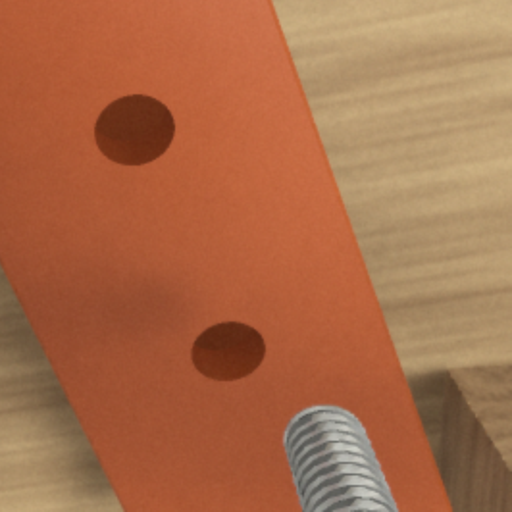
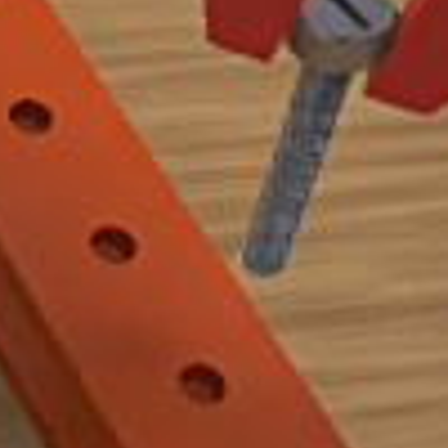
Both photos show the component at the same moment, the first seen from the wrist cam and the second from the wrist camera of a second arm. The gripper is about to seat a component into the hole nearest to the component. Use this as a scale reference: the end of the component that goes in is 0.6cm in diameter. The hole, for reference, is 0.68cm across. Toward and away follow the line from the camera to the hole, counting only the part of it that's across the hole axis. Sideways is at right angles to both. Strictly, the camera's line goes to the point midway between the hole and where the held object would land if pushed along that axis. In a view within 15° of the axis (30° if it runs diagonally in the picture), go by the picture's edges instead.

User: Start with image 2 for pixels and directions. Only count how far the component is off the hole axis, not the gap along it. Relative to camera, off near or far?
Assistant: Far
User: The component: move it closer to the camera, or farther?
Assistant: Closer
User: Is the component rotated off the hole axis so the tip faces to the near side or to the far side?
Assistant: near side
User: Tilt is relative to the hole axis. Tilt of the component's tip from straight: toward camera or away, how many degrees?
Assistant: Toward, 3°
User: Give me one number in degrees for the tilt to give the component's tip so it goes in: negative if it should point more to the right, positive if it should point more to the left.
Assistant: +10°
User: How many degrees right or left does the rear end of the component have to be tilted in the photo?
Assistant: 10° right.
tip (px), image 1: (323, 437)
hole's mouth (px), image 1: (228, 351)
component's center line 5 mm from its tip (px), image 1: (338, 479)
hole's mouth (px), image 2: (202, 384)
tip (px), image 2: (261, 261)
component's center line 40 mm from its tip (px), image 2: (343, 21)
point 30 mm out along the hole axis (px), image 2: (288, 259)
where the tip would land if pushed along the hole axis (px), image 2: (209, 340)
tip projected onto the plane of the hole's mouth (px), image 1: (257, 285)
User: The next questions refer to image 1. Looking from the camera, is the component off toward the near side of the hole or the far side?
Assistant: Near side
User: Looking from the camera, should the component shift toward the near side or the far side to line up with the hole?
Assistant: Far side
